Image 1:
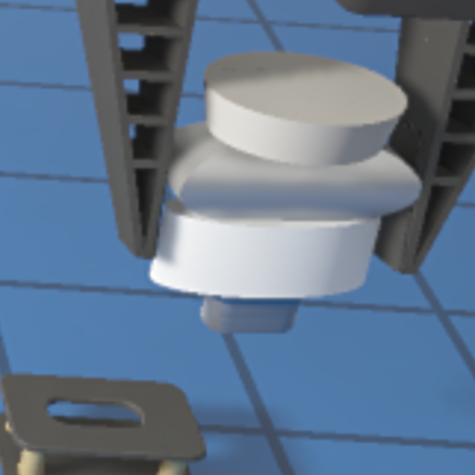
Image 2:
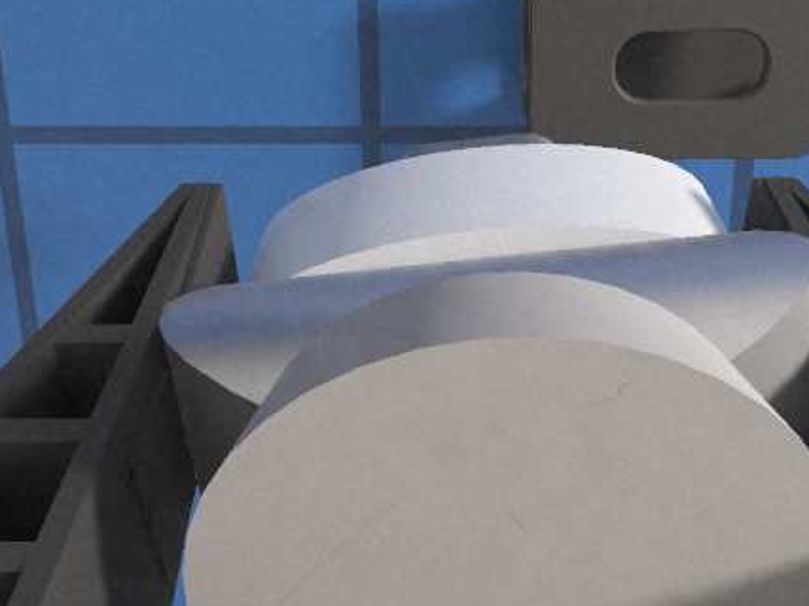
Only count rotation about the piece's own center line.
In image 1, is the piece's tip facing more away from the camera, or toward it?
away

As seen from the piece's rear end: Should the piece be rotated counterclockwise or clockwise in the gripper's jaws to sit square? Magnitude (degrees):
clockwise, 6°

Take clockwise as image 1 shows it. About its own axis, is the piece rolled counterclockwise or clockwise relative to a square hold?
counterclockwise
